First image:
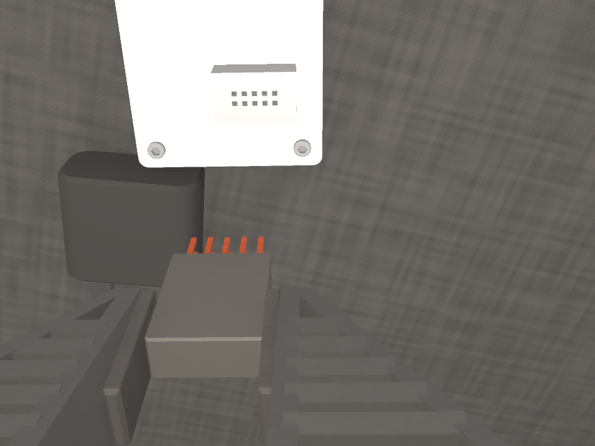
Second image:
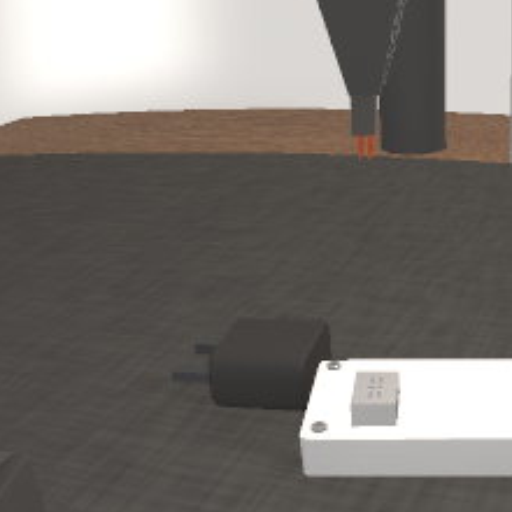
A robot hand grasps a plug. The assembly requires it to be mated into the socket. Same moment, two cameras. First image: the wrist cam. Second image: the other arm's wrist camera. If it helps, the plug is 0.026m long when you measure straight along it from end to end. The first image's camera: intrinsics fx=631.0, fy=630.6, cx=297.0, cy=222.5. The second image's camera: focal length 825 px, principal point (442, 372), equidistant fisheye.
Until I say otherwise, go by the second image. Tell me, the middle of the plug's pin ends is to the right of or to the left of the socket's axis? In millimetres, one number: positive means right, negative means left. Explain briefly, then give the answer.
Tip at (366, 154), socket at (375, 387)
Gap along the axis ≈ 71.4 mm
Pushed straight in, it lands at (375, 387)
Its miss has a component of 0.4 px right
Scale that way ≈ 3.29 px/mm
Offset = 0.4 / 3.29 = 0.1 mm
Answer: 0.1
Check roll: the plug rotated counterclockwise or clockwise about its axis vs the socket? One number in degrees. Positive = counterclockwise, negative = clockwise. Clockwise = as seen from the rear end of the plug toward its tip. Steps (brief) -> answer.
Across its tip, its midline runs from (359, 154) to (372, 154)
Matched to the socket, that would run from (359, 154) to (372, 154)
So it's rolled about 0°
Answer: 0
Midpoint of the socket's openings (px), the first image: (254, 98)
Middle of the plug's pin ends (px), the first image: (228, 246)
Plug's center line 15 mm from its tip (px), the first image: (216, 305)
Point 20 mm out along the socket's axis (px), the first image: (249, 127)
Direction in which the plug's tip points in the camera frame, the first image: [0.01, -0.48, 0.88]
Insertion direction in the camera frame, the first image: [0.00, -0.49, 0.87]
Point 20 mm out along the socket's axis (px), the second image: (372, 327)
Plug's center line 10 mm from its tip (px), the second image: (365, 118)
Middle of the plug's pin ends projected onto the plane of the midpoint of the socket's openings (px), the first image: (254, 98)
